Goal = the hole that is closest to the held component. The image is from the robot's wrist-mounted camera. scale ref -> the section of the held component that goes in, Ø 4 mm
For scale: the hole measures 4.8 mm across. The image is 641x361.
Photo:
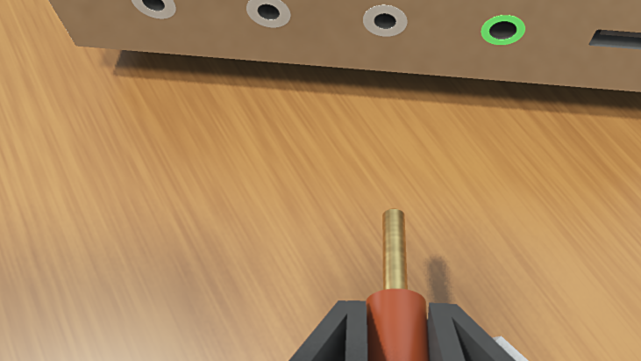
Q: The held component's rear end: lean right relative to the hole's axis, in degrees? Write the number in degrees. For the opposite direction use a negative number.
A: 4
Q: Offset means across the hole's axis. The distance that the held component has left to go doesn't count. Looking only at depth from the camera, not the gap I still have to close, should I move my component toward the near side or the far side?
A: Toward the near side.
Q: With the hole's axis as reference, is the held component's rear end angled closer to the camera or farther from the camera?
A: Closer
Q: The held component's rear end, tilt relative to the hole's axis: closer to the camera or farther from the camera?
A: Closer
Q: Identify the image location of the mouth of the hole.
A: [385, 21]
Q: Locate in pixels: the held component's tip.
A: [393, 212]
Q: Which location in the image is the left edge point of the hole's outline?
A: [373, 20]
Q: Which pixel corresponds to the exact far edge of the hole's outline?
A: [384, 28]
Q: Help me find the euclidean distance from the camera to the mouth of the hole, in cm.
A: 12.9 cm
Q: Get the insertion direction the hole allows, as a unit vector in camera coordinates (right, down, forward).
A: [0.09, -0.87, 0.49]
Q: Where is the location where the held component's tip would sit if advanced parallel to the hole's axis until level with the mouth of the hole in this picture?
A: [405, 31]
